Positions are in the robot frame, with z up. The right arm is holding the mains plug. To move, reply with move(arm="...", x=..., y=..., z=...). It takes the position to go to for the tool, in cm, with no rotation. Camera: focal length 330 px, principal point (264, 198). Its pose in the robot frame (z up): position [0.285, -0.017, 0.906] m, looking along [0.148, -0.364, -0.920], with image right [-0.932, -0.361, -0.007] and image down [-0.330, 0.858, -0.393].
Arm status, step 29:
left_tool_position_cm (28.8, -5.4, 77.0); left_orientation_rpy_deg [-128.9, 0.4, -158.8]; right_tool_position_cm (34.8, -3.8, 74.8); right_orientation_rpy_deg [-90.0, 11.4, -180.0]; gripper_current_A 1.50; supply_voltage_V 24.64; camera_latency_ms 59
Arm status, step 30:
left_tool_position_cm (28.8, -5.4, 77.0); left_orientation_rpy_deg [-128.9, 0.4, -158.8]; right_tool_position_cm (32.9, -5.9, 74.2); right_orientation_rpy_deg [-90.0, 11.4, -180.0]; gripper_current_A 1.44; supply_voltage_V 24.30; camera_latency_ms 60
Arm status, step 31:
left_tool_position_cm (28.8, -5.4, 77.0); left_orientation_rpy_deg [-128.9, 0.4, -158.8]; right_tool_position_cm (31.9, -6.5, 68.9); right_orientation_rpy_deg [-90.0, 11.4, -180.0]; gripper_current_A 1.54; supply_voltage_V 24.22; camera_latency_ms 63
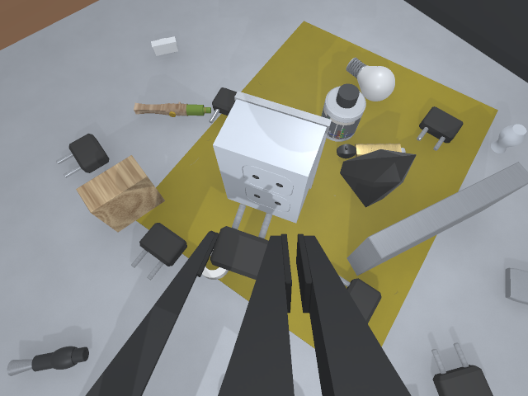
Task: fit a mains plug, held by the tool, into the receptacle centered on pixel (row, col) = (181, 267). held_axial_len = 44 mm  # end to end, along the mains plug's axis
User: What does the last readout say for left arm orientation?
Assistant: [-128.9, 0.4, -158.8]
